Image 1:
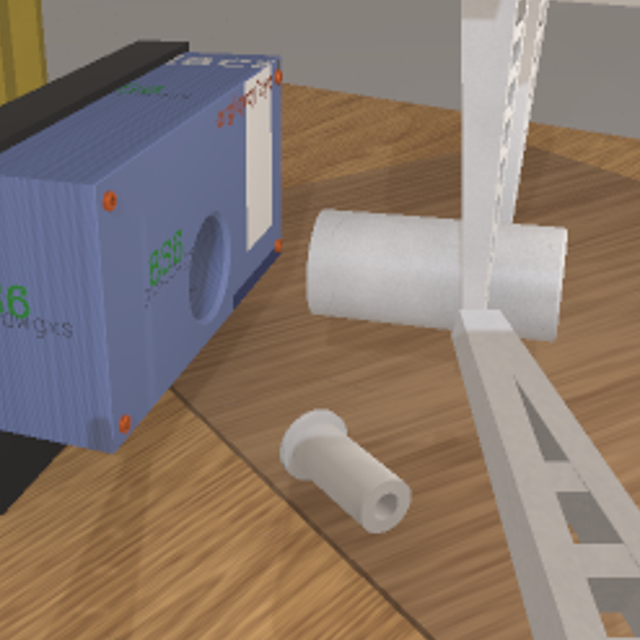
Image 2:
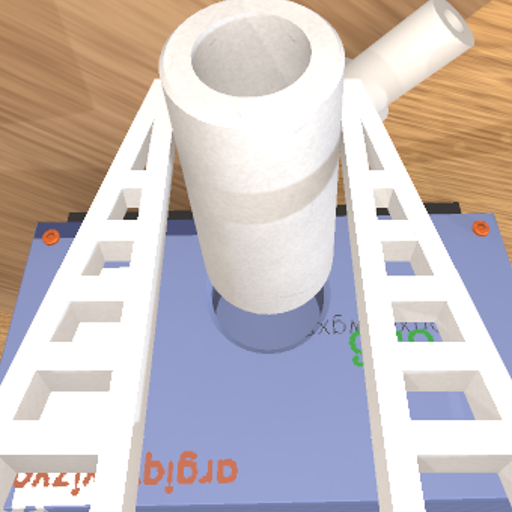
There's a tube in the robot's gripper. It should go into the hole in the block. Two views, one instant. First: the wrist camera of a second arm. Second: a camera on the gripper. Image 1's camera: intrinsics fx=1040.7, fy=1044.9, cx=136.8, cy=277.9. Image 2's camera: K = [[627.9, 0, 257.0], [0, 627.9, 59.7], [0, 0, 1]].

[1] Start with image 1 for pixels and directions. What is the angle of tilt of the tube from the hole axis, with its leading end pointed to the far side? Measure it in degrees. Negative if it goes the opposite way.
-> -2
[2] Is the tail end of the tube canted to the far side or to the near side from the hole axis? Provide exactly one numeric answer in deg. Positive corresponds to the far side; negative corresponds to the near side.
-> 2
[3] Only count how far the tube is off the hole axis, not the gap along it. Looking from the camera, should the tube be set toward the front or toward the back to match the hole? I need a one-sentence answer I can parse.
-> It should be set toward the back.
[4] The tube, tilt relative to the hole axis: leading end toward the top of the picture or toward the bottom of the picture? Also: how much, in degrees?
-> 1 degree down
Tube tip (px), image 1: (319, 261)
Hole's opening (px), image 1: (210, 268)
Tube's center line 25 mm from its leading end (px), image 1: (412, 270)
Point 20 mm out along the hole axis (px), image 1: (277, 277)
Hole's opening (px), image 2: (267, 289)
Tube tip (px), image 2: (268, 250)
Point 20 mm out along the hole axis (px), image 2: (267, 251)
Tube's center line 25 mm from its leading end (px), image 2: (262, 187)
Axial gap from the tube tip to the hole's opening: 32.0 mm
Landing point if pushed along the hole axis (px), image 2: (268, 312)
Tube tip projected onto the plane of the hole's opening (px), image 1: (210, 248)
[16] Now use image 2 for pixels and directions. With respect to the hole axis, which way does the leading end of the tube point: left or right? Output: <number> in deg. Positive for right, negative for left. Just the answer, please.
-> 2
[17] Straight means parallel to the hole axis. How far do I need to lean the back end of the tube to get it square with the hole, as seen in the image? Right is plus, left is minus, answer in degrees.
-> 2°
